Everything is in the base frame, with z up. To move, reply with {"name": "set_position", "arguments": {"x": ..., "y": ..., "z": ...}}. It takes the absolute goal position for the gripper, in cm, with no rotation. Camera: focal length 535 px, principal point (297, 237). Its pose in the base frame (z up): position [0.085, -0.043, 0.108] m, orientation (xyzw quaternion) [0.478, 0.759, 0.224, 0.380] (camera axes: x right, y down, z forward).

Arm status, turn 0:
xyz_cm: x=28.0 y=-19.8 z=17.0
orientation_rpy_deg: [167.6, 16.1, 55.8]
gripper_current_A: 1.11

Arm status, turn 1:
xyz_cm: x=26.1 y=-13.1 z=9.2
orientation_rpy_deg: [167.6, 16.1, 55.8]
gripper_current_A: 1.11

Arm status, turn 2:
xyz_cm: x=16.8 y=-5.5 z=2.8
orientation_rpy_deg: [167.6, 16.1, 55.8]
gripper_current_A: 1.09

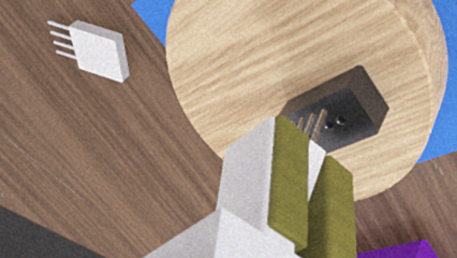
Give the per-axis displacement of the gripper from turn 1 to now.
x=-9.3 y=7.6 z=-6.4
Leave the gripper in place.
{"name": "set_position", "arguments": {"x": 16.8, "y": -5.5, "z": 2.8}}
